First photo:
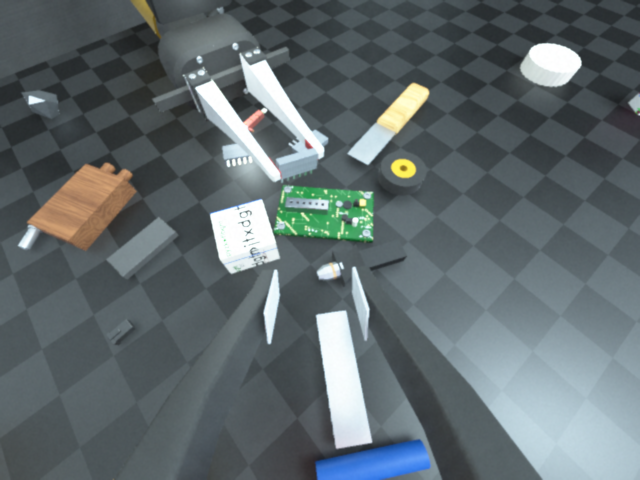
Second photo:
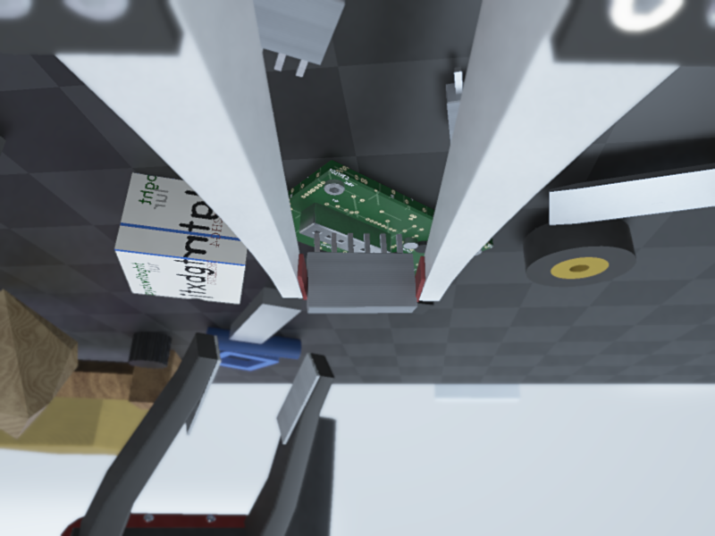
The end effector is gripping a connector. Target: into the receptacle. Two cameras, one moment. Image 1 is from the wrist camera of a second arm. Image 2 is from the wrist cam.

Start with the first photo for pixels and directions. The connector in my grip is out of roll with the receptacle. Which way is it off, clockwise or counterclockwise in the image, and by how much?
Counterclockwise, by 31°.
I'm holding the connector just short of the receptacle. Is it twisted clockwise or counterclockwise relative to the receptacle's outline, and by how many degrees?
Counterclockwise, 31 degrees.
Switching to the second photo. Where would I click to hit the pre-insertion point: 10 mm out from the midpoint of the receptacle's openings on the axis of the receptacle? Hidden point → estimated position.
(345, 270)
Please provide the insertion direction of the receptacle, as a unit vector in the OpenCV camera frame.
[0.02, -0.92, 0.40]
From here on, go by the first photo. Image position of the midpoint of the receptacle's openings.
(307, 203)
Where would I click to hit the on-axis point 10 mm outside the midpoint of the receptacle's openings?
(306, 195)
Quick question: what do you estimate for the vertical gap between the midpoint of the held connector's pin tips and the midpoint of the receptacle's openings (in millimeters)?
7.2 mm
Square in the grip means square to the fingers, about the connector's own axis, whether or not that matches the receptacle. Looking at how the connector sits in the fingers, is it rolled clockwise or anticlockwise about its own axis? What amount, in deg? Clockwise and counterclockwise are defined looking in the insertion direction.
clockwise, 9°
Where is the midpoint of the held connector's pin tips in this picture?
(296, 177)
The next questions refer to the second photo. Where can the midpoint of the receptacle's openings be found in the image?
(346, 244)
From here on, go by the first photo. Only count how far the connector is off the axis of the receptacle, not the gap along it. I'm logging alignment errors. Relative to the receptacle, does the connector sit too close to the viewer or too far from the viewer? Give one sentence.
It sits too far from the viewer.
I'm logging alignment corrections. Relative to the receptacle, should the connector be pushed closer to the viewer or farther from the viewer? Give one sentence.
It should be pushed closer to the viewer.
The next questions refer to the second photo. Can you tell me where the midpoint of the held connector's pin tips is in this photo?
(358, 234)
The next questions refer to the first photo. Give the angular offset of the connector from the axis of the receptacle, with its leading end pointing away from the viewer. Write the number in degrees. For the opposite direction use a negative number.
1
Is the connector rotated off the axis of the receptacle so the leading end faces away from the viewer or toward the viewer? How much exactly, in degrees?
away, 1°
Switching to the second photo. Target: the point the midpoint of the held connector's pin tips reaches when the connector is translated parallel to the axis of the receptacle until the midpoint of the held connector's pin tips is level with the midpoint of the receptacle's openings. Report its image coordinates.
(358, 213)
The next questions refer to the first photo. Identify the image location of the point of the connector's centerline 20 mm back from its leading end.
(297, 159)
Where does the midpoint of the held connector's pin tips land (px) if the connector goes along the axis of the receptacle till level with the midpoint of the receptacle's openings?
(297, 182)
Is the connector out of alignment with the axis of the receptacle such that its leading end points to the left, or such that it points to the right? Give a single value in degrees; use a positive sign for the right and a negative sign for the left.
-5
